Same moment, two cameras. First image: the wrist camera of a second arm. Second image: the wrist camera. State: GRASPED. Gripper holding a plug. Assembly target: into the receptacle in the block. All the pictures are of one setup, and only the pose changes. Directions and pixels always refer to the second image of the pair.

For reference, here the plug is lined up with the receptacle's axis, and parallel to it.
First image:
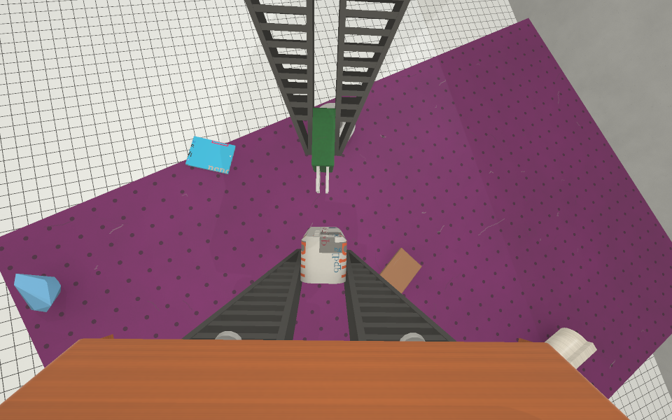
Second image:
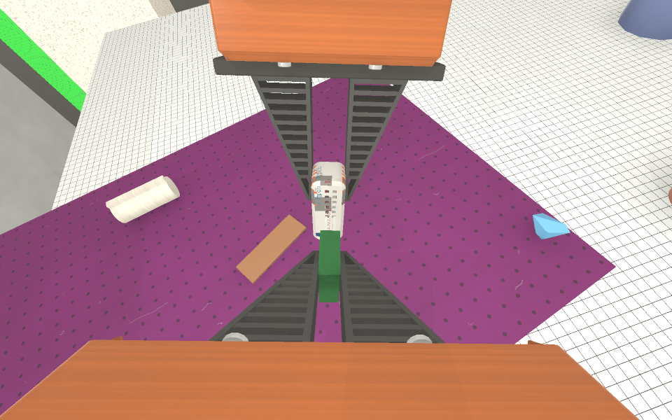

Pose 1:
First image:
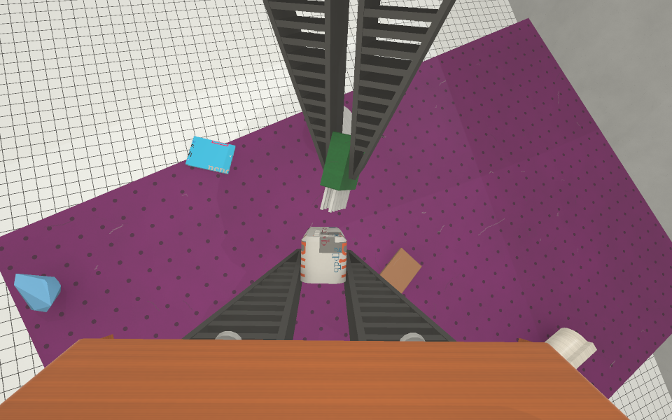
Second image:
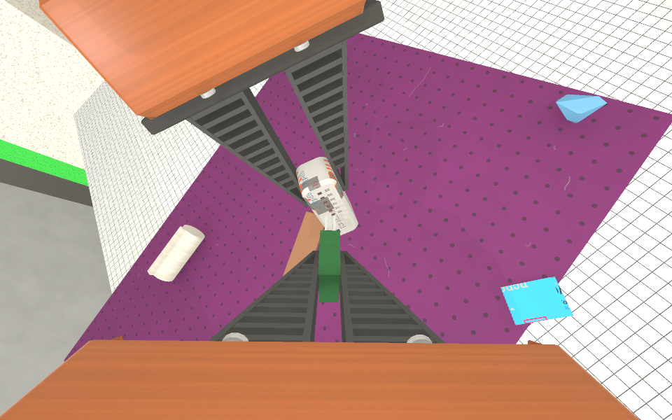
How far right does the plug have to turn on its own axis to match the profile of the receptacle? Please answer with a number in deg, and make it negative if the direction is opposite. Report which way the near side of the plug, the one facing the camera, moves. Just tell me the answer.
-21
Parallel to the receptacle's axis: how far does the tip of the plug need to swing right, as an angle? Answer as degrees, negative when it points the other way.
-14
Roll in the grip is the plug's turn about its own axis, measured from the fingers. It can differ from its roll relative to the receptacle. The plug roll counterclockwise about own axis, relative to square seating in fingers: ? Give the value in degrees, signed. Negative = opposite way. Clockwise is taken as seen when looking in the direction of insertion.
0
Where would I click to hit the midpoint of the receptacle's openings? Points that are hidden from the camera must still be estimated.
(330, 203)
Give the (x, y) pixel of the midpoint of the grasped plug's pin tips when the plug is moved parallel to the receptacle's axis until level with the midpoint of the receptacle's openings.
(325, 214)
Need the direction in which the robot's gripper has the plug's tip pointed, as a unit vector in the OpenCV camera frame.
[0.00, -0.72, 0.69]
